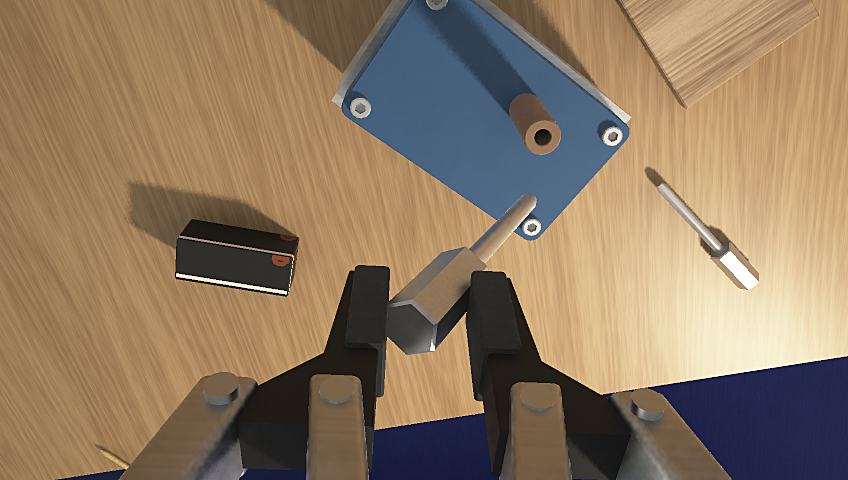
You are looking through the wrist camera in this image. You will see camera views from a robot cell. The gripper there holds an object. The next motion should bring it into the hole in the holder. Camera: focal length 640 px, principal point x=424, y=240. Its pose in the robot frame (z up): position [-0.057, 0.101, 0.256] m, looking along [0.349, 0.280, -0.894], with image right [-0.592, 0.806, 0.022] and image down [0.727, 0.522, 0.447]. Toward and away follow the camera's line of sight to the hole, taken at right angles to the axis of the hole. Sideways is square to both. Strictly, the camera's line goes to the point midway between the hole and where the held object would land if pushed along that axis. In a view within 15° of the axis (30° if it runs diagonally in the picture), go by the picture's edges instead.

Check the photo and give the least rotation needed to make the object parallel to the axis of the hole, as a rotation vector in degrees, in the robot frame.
[-23, -13, 0]
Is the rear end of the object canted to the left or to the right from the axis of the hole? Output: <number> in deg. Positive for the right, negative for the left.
-21
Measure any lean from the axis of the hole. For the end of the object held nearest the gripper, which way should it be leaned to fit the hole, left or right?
right
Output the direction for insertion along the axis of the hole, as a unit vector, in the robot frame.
[0.00, 0.00, -1.00]
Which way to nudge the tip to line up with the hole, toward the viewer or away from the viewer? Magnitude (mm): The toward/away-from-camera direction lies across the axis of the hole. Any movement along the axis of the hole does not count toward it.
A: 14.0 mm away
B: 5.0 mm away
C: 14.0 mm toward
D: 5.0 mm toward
D
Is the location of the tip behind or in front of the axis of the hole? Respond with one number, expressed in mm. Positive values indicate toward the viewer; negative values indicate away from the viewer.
-5.0
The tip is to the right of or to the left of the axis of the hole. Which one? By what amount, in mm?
10.1 mm left
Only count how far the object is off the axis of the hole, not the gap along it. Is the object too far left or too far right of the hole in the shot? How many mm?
Left, 10.1 mm
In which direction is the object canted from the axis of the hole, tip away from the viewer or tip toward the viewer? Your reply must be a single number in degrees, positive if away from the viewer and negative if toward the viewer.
16
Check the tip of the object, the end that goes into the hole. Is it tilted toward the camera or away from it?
Away from it
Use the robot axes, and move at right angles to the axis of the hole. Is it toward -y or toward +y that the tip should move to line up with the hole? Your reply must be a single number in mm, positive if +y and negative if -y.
-0.5
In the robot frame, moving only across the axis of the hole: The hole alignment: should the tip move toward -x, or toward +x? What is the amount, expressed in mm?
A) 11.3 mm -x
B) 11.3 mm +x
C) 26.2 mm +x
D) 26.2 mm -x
A
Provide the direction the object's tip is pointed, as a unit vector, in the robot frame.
[-0.22, 0.39, -0.89]
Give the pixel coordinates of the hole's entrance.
x=542, y=137
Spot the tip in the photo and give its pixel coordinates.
x=530, y=198
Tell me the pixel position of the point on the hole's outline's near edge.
x=539, y=130
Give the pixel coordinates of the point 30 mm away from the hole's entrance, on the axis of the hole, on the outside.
x=566, y=176
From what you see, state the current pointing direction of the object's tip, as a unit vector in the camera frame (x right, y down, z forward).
[0.43, -0.36, 0.83]
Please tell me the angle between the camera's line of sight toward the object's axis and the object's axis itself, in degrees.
24
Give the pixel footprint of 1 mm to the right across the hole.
3.7
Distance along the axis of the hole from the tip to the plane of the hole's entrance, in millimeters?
21.3 mm
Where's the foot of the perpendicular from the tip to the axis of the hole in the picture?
x=558, y=163
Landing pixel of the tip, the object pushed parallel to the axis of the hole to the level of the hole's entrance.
x=517, y=169
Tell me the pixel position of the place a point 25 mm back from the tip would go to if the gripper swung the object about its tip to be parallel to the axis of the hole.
x=550, y=243
